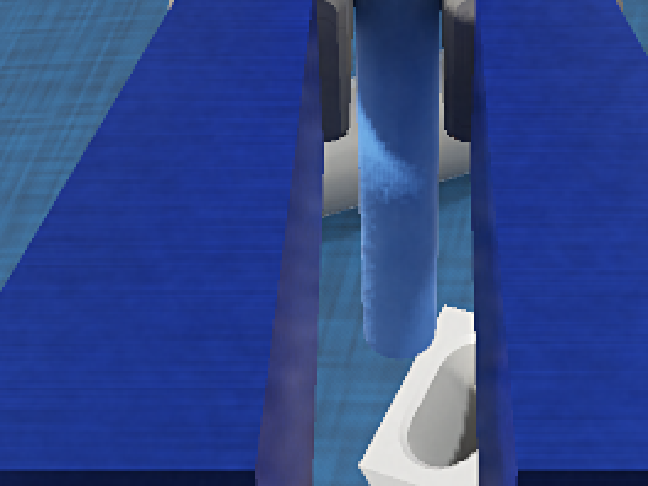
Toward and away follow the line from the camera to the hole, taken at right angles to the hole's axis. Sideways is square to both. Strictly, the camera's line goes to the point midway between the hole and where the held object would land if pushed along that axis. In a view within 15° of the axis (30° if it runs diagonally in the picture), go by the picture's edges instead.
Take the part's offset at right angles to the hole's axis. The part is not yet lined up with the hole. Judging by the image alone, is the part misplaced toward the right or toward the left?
Toward the left
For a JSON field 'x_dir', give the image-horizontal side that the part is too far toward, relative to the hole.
left
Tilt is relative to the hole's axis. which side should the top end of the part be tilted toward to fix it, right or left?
left
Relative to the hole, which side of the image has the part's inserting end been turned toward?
Left
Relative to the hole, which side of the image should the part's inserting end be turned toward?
Right
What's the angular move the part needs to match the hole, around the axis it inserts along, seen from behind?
28.3 degrees clockwise
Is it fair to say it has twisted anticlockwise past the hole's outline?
Yes
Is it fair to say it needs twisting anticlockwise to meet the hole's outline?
No
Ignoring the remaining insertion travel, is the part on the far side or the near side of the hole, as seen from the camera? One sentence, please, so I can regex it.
It is on the near side.
